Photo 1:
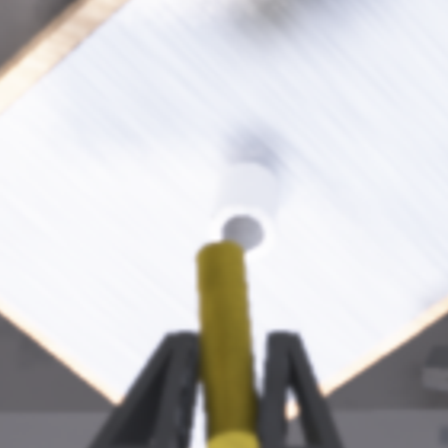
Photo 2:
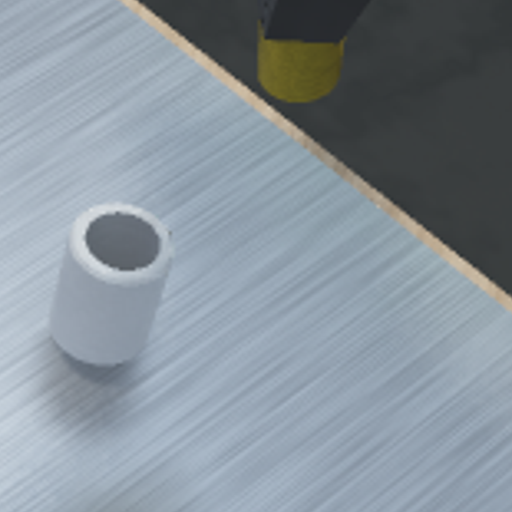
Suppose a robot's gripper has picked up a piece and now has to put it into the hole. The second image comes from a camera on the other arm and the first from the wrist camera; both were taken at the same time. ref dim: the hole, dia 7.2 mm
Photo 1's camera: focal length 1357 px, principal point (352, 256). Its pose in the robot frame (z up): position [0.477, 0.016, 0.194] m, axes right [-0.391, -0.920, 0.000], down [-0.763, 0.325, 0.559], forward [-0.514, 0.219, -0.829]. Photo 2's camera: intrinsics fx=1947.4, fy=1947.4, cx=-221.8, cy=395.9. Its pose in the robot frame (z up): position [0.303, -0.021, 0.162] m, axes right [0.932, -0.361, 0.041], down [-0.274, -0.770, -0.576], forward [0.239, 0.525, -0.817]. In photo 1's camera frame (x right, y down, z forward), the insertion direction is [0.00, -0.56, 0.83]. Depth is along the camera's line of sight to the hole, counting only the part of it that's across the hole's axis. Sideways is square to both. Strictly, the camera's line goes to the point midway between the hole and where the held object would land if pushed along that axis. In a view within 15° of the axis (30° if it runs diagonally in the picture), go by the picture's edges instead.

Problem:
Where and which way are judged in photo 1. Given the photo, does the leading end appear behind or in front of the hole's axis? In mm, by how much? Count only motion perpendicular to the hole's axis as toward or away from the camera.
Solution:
in front, 11 mm
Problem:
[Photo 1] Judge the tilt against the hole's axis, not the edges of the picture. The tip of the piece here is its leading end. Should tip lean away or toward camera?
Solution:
away
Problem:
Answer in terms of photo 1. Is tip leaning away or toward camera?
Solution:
toward
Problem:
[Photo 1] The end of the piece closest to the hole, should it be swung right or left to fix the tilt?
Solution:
It should be swung right.
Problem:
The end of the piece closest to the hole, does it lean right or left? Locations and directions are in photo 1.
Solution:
It leans left.
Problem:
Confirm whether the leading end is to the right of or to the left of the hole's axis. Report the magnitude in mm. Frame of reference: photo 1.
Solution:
left, 3 mm
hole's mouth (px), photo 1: (242, 234)
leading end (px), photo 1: (220, 257)
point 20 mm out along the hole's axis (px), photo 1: (233, 312)
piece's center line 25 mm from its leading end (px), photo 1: (231, 407)
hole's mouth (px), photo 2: (122, 241)
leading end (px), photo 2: (298, 69)
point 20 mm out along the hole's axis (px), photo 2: (165, 91)
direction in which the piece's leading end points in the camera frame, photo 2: [0.18, 0.47, 0.86]
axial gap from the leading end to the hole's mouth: 22 mm
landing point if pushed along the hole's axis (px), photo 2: (237, 239)
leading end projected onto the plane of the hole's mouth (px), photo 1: (232, 171)
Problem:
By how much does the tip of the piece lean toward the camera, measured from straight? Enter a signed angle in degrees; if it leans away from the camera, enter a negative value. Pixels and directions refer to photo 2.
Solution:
-10.5°
